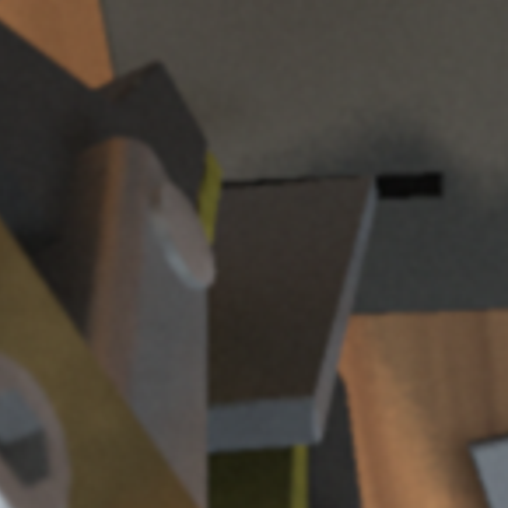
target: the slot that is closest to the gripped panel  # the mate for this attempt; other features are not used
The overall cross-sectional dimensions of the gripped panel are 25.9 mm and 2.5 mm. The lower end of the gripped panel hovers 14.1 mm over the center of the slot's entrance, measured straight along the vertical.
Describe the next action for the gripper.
Swing the gripped panel's tail end 5° right and 15° away from the camera, pivoting on its leading end. Twist it 3° clockwise, as seen from its tail end. Shift the gripped panel 7.8 mm right and 4.6 mm away from the camera. Then guide it straight in.

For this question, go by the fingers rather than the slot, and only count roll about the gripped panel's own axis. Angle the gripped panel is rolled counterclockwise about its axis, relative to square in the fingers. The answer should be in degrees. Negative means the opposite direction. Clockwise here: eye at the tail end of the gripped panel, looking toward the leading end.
-18

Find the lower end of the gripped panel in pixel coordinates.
(242, 199)

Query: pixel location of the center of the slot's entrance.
(322, 189)

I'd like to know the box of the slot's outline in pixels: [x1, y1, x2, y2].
[200, 171, 443, 207]

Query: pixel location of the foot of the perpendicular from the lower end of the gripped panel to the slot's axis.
(312, 255)

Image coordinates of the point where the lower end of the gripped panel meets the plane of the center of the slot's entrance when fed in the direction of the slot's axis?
(259, 137)
